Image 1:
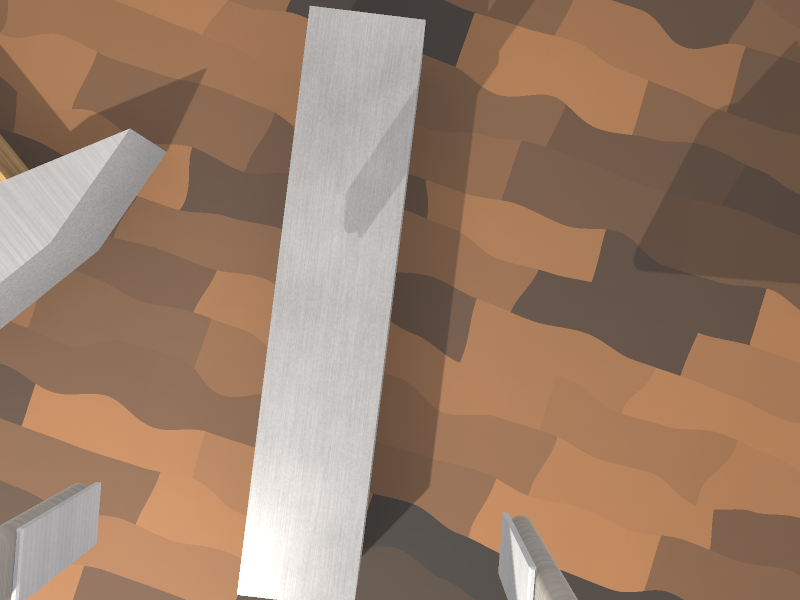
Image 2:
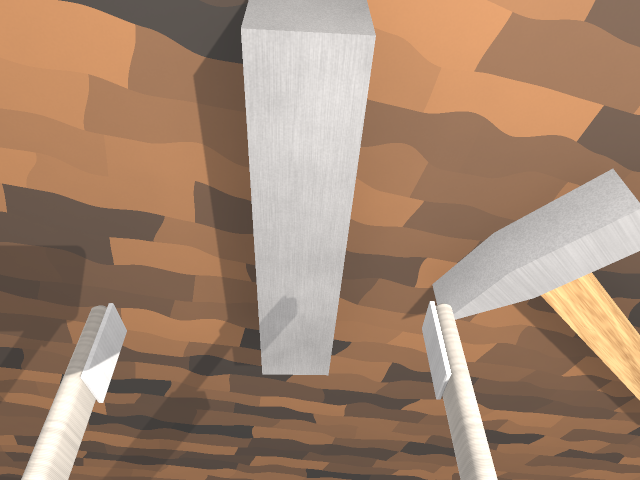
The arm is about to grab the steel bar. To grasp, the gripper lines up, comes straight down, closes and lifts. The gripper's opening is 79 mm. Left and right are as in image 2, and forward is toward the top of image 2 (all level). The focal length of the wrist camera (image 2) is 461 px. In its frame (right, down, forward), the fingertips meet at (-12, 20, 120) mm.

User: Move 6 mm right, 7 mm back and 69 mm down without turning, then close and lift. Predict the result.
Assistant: It swings in the fingers, since they grip too far from its center of mass.

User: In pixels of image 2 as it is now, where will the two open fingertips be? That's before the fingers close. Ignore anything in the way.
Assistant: (194, 174) and (404, 173)

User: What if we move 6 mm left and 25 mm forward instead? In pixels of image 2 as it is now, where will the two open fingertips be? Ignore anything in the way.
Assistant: (55, 250) and (415, 249)

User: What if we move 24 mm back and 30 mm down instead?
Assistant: (167, 284) and (398, 282)
